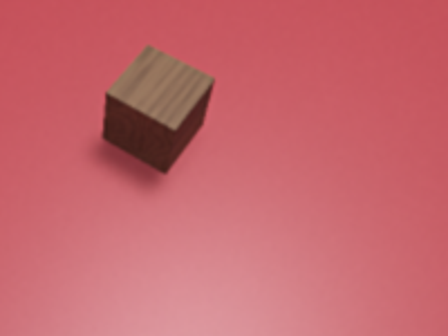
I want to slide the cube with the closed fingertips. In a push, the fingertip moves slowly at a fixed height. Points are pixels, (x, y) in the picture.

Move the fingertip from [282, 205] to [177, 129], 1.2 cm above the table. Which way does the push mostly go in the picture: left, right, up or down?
left

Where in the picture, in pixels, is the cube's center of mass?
[156, 109]

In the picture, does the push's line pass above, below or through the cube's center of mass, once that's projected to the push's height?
Through it

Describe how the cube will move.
It slides along with almost no turn.
